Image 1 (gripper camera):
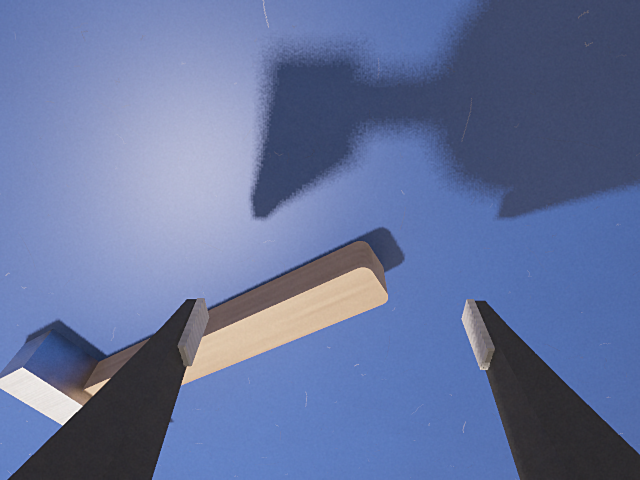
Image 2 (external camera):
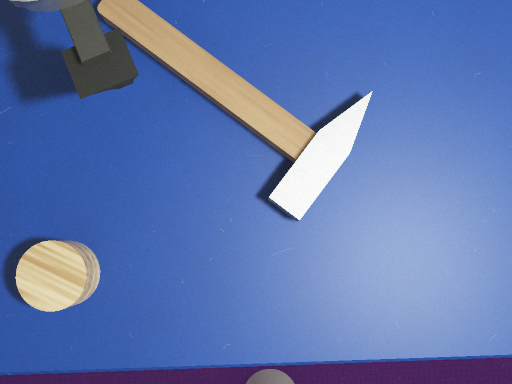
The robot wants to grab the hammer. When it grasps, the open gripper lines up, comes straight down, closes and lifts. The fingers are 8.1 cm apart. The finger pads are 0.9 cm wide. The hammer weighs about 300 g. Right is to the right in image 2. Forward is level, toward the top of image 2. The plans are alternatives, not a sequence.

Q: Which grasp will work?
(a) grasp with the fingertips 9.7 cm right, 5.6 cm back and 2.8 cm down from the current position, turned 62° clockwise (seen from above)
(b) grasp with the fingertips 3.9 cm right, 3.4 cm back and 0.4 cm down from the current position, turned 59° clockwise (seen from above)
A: (a)

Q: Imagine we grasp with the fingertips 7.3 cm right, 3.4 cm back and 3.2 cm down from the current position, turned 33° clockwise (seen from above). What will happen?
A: It swings in the fingers, since they grip too far from its center of mass.

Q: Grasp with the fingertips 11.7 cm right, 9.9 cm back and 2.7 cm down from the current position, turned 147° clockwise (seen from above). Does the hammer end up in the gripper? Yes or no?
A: Yes

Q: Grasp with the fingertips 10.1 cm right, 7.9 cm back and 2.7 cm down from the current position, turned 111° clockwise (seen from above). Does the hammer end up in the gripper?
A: No.

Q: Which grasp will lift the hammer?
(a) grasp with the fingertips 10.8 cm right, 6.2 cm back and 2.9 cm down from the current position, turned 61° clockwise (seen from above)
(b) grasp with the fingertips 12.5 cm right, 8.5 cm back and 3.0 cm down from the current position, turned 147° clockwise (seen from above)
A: (a)

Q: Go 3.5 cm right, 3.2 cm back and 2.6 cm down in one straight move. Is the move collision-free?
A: No.

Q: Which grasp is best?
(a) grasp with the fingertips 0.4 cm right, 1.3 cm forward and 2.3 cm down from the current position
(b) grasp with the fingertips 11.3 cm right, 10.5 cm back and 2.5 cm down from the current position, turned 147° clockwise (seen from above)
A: (b)

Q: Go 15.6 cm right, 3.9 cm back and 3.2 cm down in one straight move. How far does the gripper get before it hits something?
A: About 10.6 cm

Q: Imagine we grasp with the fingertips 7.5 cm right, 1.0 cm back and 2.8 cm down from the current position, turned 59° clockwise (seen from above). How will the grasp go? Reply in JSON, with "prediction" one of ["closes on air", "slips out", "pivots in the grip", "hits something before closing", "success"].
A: {"prediction": "pivots in the grip"}
